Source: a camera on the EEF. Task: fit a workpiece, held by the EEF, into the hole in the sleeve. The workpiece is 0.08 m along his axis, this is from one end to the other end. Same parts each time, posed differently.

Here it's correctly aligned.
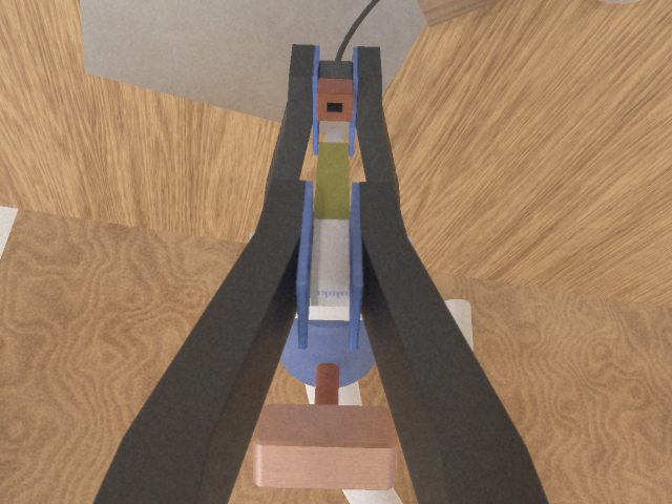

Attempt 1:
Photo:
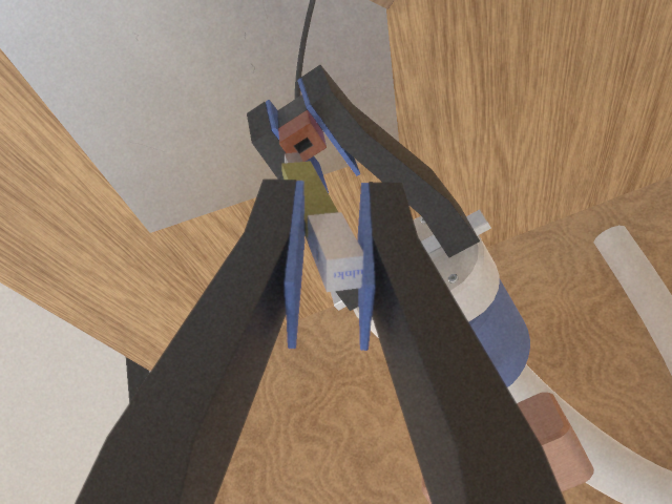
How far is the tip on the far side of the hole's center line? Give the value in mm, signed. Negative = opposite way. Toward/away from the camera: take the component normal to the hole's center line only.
2.1
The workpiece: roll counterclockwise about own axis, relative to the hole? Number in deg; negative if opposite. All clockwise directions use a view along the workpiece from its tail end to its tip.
-32.9
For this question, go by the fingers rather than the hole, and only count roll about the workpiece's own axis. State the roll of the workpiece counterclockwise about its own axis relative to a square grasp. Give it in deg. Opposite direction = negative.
1.3
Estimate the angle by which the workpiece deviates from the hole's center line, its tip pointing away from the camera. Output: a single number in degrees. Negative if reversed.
4.7
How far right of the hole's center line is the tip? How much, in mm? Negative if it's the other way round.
-4.8
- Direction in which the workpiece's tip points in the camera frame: [-0.23, -0.49, 0.84]

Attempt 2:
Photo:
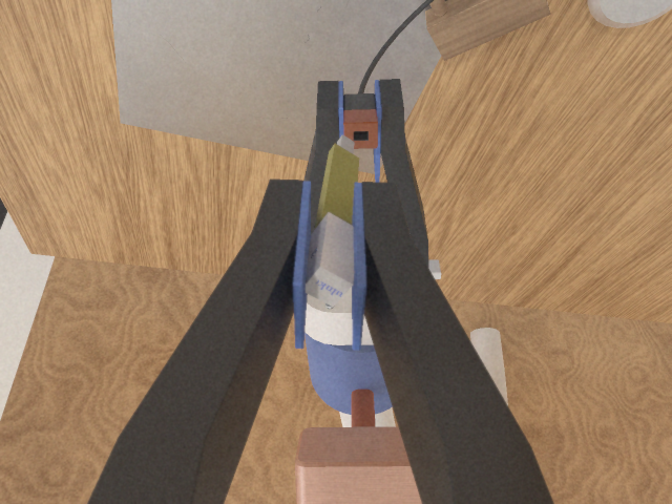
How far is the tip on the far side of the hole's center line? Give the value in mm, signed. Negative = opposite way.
-9.7
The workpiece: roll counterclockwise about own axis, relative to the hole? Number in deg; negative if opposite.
-34.3
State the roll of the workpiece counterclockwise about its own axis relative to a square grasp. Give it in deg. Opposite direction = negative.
-30.7
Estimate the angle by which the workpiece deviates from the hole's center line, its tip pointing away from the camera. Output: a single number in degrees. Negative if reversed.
0.0
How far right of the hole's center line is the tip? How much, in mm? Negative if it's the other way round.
-5.5
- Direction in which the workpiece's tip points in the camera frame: [0.07, -0.60, 0.80]

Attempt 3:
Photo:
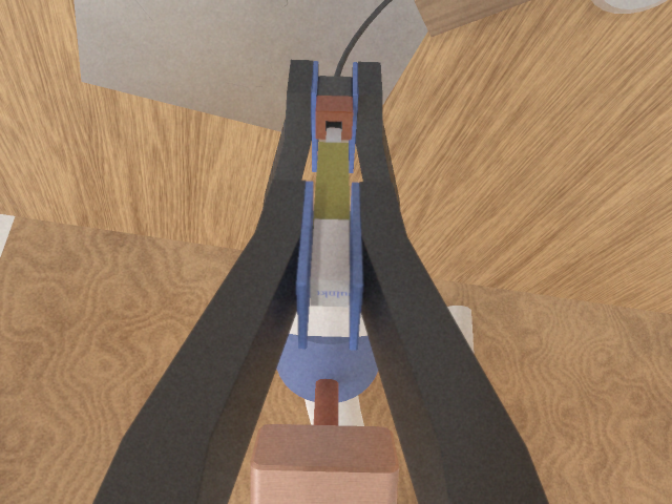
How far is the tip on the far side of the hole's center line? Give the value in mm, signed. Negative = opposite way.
-2.3
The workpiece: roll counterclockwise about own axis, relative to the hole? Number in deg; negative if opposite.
0.0
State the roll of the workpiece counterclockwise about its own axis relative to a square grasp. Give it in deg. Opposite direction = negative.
0.0
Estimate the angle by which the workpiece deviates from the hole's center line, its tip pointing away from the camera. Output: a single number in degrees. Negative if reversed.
0.0
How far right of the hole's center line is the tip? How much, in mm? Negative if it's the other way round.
0.1
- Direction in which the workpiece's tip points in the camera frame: [0.01, -0.65, 0.76]

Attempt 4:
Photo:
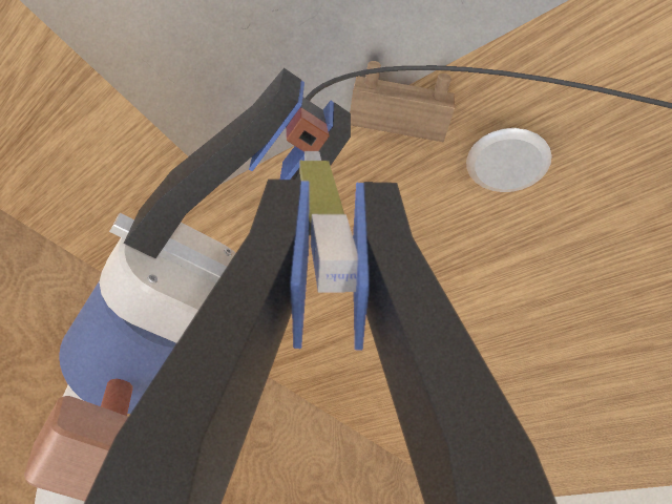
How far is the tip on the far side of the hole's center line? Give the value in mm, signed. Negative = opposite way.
-3.1
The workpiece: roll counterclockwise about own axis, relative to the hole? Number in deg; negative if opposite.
31.6
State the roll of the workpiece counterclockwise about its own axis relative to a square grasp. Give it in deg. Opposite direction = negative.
-2.3
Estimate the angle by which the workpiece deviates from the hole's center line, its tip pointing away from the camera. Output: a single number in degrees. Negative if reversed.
1.5
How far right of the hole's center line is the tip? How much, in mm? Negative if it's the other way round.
0.5
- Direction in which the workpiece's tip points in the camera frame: [-0.12, -0.51, 0.85]

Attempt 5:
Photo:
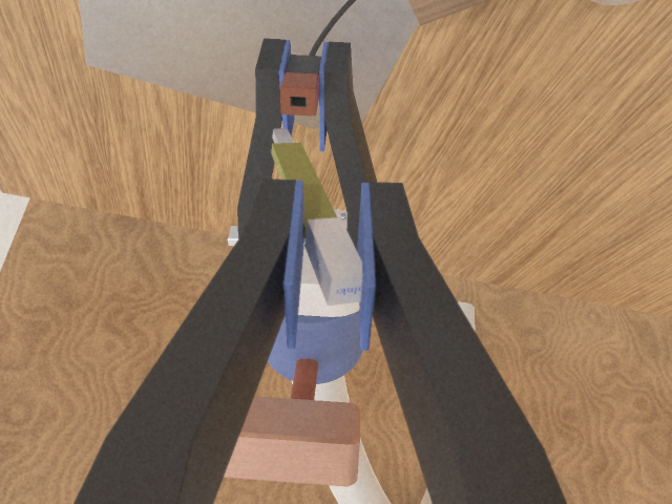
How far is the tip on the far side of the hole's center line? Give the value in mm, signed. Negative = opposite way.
1.7
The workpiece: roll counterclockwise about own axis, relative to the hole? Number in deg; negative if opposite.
-5.9
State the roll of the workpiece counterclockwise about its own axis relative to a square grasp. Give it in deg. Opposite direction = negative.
-5.9
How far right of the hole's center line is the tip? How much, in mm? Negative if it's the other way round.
-3.9
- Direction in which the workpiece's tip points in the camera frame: [-0.28, -0.64, 0.72]

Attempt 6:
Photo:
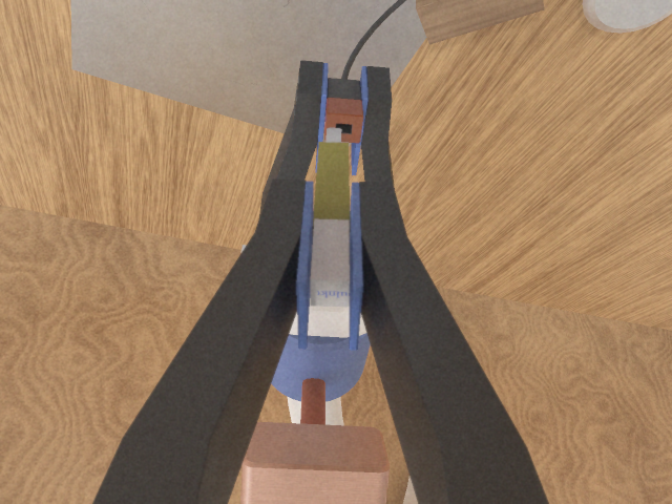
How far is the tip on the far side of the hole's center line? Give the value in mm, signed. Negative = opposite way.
-4.2
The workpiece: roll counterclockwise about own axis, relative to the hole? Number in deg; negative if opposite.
3.5
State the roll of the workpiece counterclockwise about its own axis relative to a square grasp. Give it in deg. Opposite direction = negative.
0.0
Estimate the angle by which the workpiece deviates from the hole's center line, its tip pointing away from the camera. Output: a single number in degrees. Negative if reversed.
0.0
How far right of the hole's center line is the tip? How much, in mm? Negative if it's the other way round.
-3.5
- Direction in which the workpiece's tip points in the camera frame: [0.01, -0.65, 0.76]

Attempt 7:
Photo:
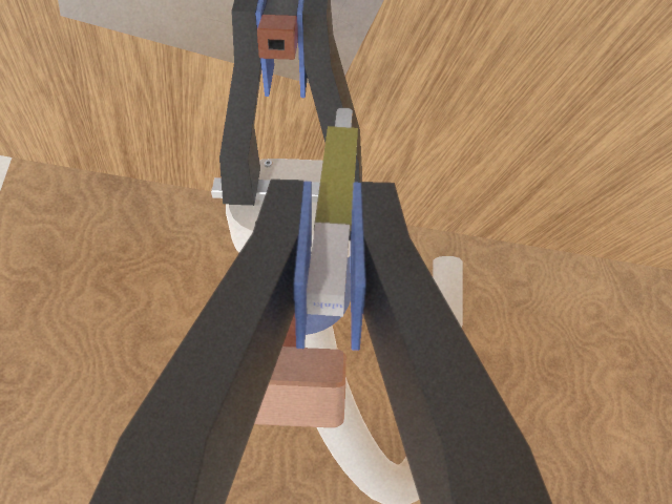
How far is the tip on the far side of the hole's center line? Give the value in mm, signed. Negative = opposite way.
4.3
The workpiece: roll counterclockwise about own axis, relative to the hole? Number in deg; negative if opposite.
0.0
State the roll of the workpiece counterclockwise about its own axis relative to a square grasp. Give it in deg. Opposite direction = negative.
0.2
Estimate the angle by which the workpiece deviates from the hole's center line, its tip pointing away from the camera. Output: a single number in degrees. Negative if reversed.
-5.0
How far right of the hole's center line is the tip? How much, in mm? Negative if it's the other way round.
27.1
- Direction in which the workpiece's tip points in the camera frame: [0.07, -0.76, 0.65]
